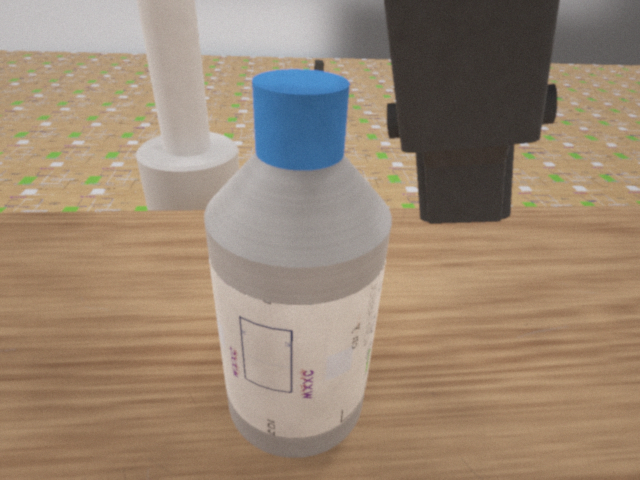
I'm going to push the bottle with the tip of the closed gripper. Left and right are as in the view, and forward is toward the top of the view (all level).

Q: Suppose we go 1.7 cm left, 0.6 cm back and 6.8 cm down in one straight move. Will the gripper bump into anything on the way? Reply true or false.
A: true
